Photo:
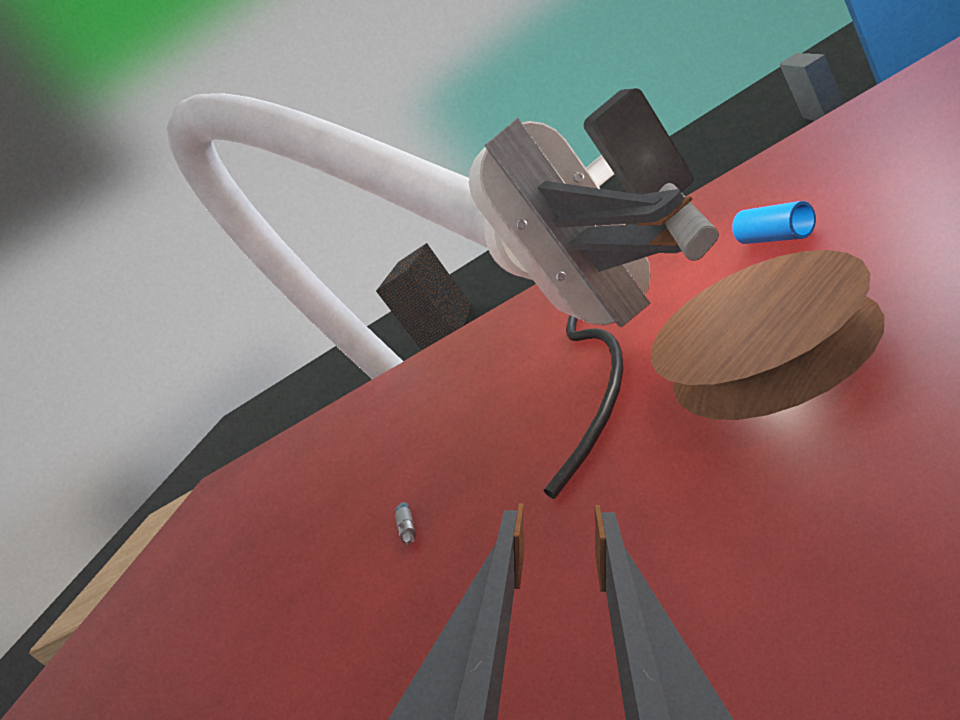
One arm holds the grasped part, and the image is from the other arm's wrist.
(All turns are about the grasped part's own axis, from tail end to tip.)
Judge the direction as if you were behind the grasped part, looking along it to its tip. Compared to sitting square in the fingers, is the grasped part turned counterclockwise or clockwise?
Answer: clockwise
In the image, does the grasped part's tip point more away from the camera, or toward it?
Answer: toward
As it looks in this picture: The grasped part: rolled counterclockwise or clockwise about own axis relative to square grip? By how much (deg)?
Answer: counterclockwise, 17°
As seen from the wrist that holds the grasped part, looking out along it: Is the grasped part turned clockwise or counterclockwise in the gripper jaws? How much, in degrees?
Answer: clockwise, 17°
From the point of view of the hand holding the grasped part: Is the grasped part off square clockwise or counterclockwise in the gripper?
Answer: clockwise
